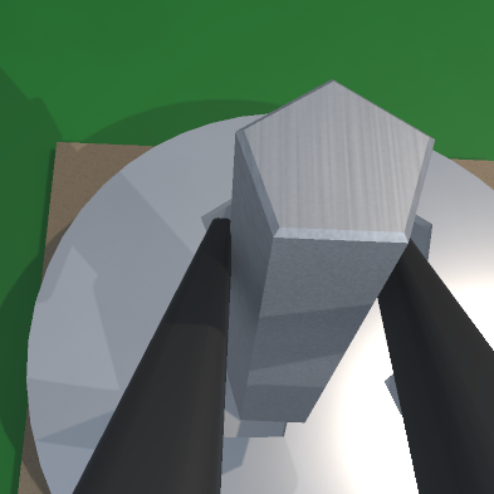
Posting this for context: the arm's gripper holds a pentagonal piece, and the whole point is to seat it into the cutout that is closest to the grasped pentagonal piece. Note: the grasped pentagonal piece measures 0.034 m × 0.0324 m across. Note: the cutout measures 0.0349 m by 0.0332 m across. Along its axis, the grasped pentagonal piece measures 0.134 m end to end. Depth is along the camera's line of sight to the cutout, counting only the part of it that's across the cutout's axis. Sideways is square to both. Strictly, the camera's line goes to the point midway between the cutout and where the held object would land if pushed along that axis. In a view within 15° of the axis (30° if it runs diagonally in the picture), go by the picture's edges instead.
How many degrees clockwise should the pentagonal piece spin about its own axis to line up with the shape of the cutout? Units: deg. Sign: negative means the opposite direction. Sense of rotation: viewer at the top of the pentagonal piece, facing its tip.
-4
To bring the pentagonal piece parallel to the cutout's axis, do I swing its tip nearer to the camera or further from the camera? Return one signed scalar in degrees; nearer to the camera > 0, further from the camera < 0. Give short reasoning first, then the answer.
If it were straight, the pentagonal piece would be seen about 21° from end-on
It's seen about 16° from end-on
Its top leans 21 - 16 = 5° nearer to the camera, so its tip points further from the camera
=> +5
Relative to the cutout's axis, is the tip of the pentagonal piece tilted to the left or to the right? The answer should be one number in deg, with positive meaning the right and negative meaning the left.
+4
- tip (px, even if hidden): (272, 378)
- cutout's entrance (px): (252, 396)
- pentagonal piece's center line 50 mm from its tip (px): (287, 328)
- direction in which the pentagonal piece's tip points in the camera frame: [-0.01, 0.49, 0.87]
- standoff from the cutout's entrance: 26.4 mm
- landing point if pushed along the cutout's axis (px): (259, 400)
